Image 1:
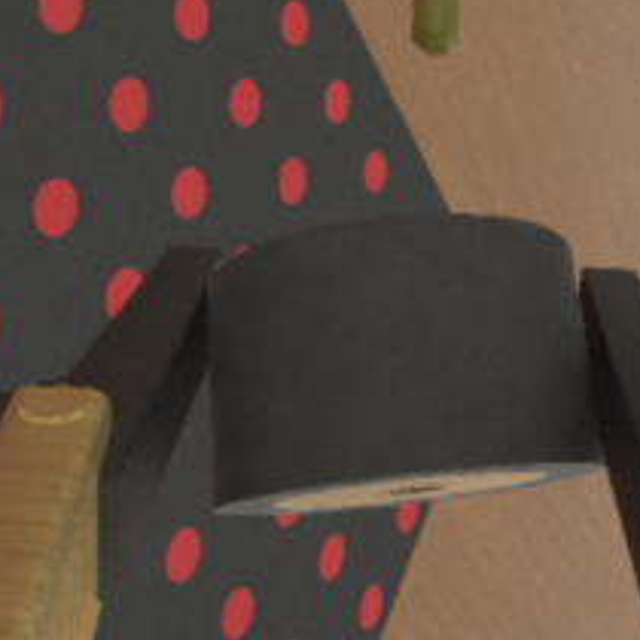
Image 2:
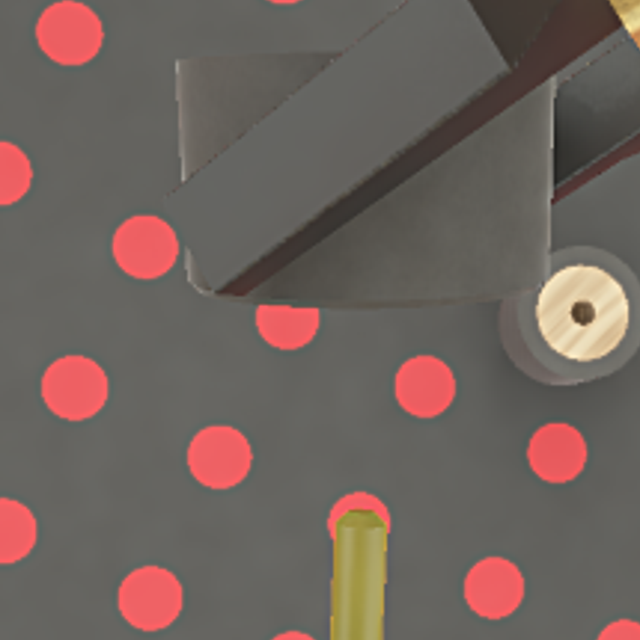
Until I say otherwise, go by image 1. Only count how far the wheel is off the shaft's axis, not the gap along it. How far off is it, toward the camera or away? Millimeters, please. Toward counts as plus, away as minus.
-1.5 mm
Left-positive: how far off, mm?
3.3 mm
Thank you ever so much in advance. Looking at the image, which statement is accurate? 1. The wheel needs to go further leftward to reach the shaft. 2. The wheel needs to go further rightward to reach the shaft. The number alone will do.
2
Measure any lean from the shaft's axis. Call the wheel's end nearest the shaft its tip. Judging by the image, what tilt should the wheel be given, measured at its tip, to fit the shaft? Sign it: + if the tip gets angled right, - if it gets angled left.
8.7°
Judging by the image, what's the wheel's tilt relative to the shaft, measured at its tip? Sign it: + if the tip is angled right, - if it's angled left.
-8.7°
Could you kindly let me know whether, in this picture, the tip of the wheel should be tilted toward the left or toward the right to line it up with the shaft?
The tip should be tilted toward the right.
